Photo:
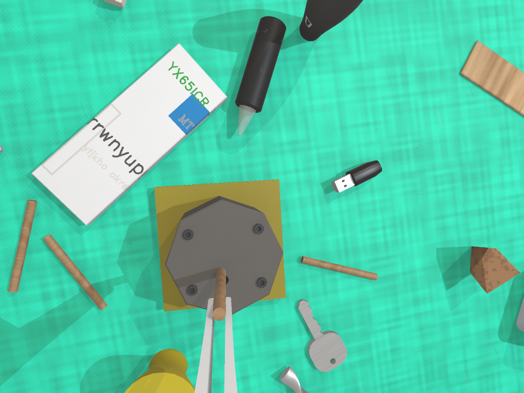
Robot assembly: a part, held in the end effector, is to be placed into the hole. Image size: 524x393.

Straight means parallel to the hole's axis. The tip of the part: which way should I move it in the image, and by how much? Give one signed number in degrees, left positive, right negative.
3.0°

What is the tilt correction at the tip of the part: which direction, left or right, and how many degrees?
Left, 3.0°

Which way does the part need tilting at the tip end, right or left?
Left

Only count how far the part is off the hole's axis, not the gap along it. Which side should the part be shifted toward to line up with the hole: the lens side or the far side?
the far side

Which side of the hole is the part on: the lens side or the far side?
the lens side

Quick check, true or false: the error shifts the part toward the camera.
True
